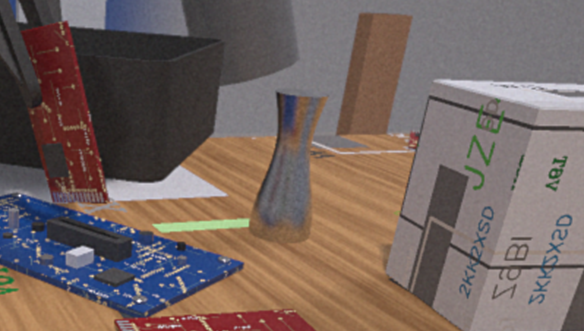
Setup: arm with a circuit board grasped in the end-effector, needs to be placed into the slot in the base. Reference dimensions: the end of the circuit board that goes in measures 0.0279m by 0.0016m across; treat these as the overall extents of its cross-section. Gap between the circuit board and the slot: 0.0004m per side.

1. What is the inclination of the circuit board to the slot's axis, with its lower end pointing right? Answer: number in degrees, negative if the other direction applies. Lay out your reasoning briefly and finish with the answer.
Lower end at (80, 202)
50 mm back along its center line: (44, 58)
If it were straight, that would be at (86, 54)
The difference has a component of 42.1 px left
At about 3.03 px/mm, that's 42.1 / 3.03 = 13.9 mm
Its upper end leans asin(13.9 / 50) = 16° that way, so its lower end points right
Final answer: 16

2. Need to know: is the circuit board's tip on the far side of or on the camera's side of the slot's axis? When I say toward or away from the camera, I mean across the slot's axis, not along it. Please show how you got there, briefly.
Lower end at (80, 202), slot at (88, 229)
Gap along the axis ≈ 11.1 mm
Pushed straight in, it lands at (79, 232)
Its miss has a component of 3.2 px towards the camera
Scale that way ≈ 0.88 px/mm
Offset = 3.2 / 0.88 = 3.6 mm
Final answer: camera's side

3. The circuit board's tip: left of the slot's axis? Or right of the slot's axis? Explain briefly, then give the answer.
Lower end at (80, 202), slot at (88, 229)
Gap along the axis ≈ 11.1 mm
Pushed straight in, it lands at (79, 232)
Its miss has a component of 9.5 px left
Scale that way ≈ 2.71 px/mm
Offset = 9.5 / 2.71 = 3.5 mm
Final answer: left

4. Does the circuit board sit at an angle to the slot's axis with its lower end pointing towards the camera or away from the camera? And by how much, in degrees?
towards, 2°

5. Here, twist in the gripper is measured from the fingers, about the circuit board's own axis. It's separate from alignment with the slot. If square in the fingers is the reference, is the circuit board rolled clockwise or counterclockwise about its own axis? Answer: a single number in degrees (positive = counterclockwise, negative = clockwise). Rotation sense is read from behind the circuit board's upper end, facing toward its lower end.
27

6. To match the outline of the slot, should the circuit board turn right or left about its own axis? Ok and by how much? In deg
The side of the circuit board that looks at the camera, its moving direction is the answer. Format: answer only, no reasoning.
right, 3°

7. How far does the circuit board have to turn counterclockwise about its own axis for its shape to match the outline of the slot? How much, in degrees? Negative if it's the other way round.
3
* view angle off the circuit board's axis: 77°
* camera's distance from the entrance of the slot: 27.4 cm
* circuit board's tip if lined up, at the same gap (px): (90, 200)
